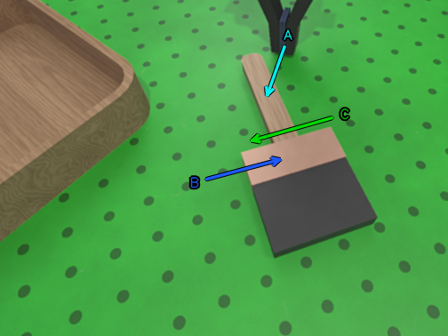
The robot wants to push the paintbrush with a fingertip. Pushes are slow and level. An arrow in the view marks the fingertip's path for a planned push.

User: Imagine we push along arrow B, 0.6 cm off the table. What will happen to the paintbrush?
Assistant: It slides along with almost no turn.

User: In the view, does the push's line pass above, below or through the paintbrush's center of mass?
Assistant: Through it

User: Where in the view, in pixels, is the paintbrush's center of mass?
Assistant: (291, 155)

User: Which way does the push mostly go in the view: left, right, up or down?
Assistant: right

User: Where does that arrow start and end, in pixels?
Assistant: From (206, 179) to (279, 159)
